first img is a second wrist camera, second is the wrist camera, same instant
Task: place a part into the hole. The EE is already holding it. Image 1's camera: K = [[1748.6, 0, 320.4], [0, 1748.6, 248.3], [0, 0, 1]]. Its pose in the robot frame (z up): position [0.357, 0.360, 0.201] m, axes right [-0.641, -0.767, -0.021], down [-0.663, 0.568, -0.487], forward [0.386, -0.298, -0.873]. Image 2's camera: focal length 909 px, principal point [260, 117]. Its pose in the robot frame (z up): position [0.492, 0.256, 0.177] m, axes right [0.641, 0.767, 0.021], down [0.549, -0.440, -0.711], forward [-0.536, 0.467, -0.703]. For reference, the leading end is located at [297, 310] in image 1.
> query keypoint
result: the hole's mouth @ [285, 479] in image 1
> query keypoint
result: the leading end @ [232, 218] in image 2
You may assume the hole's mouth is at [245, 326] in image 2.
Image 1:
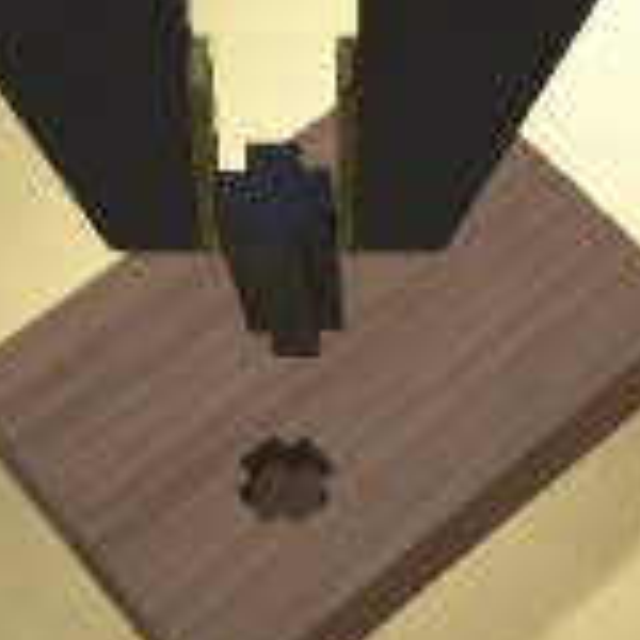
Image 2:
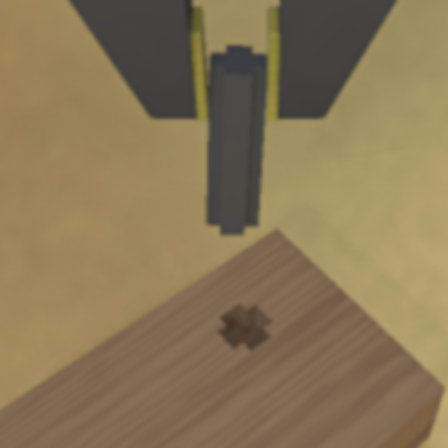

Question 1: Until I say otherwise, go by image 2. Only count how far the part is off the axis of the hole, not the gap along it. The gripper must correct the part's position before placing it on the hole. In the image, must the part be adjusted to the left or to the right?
To the right
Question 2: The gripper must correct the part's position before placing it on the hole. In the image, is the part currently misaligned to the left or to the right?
To the left
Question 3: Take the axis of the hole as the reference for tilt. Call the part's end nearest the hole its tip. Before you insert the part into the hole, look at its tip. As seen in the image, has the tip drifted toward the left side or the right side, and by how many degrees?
The left side, 2 degrees
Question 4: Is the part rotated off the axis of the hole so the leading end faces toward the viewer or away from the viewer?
Toward
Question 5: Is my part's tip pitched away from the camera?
No.
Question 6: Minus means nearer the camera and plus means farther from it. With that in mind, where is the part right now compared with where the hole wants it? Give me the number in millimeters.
-2.1 mm
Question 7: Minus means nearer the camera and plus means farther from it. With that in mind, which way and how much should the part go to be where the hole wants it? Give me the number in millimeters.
+2.1 mm
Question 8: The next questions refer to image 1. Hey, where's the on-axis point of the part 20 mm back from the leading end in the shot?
[282, 241]
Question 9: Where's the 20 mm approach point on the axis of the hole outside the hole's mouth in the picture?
[277, 405]
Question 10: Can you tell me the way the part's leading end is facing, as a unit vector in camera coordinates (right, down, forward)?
[0.05, 0.32, 0.95]
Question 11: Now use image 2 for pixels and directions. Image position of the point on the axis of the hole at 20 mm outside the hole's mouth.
[246, 266]
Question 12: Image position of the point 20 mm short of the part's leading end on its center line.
[236, 120]
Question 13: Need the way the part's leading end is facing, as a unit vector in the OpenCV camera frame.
[-0.05, 0.83, 0.56]
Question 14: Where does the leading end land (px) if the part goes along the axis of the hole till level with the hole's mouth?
[232, 335]
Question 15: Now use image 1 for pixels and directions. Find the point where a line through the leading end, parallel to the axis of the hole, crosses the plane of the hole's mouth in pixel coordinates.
[308, 461]
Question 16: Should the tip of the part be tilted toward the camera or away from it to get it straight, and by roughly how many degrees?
Toward the camera, 10°
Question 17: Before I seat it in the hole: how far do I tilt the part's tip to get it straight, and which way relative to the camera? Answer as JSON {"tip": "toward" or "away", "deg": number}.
{"tip": "toward", "deg": 10}
